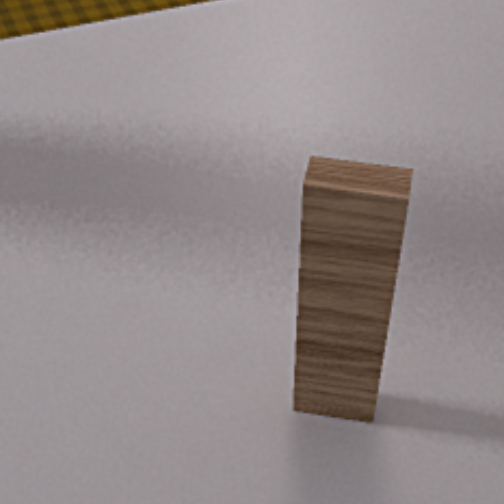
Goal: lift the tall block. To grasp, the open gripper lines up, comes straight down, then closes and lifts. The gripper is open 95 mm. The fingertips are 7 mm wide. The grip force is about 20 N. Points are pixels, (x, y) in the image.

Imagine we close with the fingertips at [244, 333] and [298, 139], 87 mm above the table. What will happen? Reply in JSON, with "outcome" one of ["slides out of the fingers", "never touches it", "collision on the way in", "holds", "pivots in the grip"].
{"outcome": "never touches it"}
